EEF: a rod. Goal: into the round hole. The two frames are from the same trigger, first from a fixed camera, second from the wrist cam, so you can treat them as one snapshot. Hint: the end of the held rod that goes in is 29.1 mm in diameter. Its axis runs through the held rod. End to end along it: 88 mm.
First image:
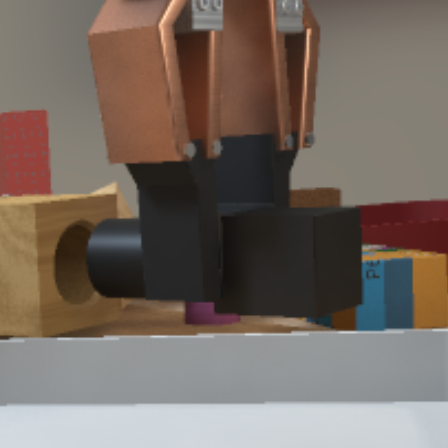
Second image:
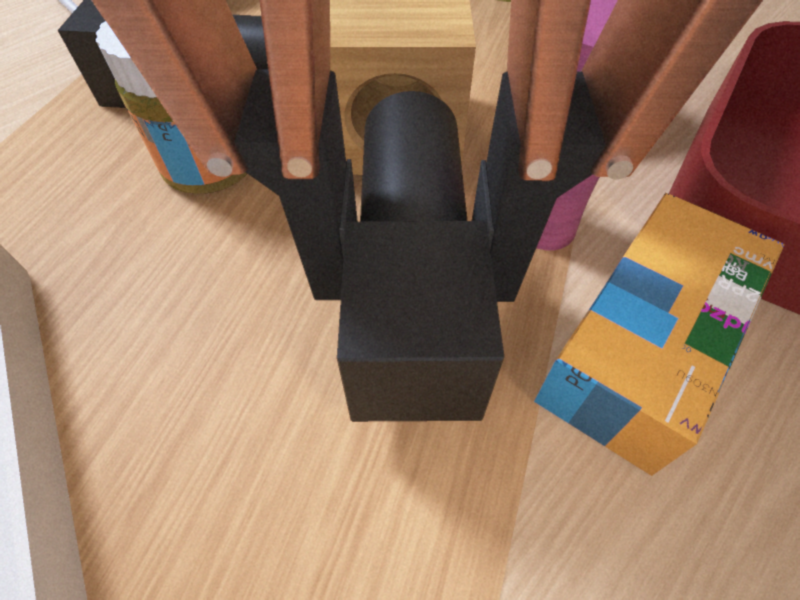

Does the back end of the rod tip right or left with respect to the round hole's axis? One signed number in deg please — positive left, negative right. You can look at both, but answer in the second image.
-1
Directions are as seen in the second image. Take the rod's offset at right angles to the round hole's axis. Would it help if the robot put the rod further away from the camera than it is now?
Yes
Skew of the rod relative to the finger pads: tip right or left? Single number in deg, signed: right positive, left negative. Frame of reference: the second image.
-1
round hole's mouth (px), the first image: [82, 265]
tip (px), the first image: [110, 258]
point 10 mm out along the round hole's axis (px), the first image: [104, 265]
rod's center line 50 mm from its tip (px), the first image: [232, 259]
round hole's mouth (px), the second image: [395, 120]
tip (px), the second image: [410, 132]
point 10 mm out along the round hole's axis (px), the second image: [395, 140]
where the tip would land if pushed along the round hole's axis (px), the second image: [410, 114]
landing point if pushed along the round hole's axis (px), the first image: [90, 257]
